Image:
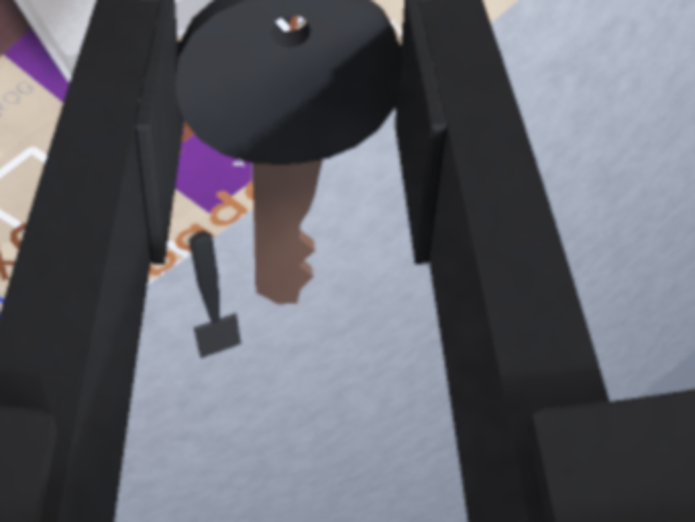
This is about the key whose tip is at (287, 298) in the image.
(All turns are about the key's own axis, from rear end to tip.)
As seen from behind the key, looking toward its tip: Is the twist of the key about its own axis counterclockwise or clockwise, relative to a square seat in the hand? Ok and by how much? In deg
Counterclockwise, 4.9 deg
